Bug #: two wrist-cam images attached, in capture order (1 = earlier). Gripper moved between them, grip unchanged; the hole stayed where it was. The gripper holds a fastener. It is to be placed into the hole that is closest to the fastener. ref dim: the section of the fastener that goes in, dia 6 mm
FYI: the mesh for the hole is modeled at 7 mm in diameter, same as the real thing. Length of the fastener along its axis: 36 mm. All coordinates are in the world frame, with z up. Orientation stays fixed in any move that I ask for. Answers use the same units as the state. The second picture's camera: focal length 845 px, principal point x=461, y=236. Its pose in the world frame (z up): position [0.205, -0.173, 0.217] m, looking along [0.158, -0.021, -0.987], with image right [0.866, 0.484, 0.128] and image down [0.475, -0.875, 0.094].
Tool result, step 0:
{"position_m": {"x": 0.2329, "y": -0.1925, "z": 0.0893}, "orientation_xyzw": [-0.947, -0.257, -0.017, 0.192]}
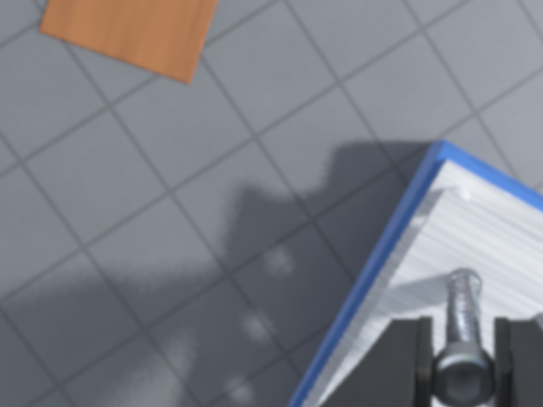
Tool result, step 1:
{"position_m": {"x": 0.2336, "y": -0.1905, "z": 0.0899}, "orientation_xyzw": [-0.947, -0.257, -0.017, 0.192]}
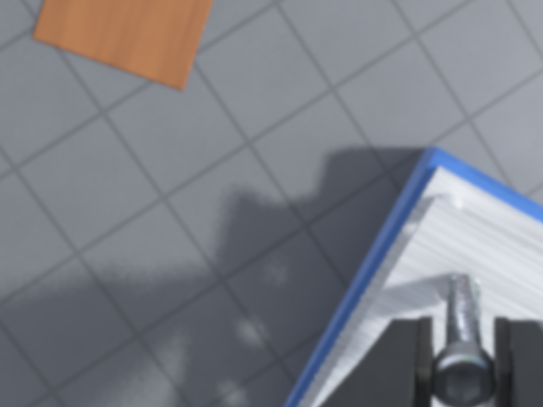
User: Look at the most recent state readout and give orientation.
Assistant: [-0.947, -0.257, -0.017, 0.192]
